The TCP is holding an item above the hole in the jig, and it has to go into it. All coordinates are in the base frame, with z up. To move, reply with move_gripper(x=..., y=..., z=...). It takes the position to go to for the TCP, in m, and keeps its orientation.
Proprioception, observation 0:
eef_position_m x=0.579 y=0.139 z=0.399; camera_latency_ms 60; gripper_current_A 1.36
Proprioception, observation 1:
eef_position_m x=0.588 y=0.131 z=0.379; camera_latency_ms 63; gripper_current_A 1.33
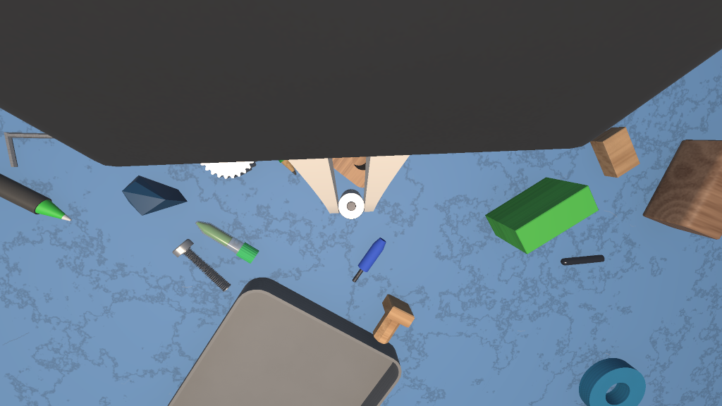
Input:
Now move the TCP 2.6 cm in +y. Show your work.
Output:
Now at x=0.588 y=0.131 z=0.379
Move by x=0.000 y=0.026 z=0.000
x: 0.588 + 0.000 = 0.588
y: 0.131 + 0.026 = 0.157
z: 0.379 + 0.000 = 0.379
Final answer: move_gripper(x=0.588, y=0.157, z=0.379)
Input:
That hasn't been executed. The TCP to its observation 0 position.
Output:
move_gripper(x=0.579, y=0.139, z=0.399)
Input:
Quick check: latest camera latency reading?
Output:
63 ms
